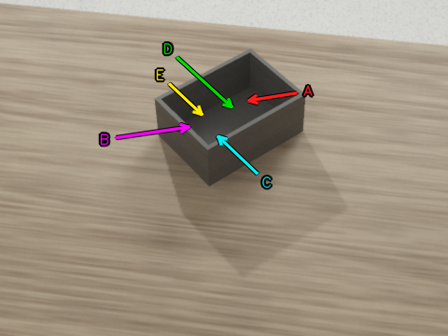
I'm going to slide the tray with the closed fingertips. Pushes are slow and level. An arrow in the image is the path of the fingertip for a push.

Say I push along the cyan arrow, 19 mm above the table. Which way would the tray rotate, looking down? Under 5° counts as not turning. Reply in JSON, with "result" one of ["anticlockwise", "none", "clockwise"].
{"result": "clockwise"}
